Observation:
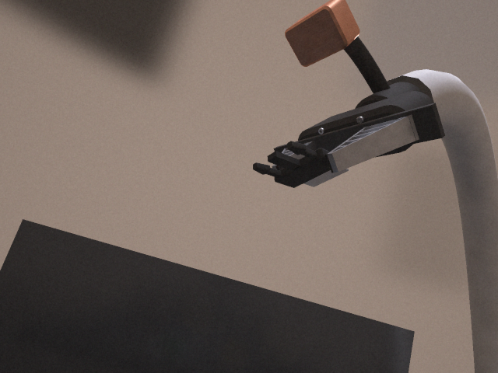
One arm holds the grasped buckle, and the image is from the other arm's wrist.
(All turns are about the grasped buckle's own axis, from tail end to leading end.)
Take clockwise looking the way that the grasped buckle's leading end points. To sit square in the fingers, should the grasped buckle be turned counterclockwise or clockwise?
Counterclockwise
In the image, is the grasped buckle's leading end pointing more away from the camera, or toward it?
Toward
